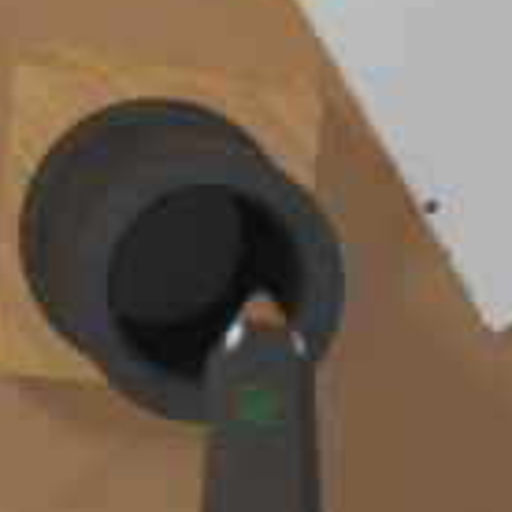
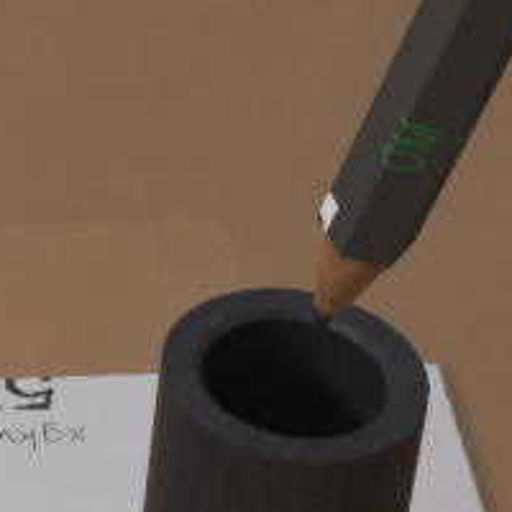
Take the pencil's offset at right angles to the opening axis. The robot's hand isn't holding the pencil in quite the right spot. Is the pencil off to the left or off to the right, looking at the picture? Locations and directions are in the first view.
It's off to the right.
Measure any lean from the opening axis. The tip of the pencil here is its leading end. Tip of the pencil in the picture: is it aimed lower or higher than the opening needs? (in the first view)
higher
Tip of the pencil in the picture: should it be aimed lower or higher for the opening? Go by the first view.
lower
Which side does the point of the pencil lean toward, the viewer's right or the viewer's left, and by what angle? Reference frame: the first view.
The viewer's right, 9°
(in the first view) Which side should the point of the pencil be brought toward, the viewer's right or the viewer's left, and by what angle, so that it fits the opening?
The viewer's left, 9°
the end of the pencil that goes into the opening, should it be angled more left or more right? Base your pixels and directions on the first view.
left
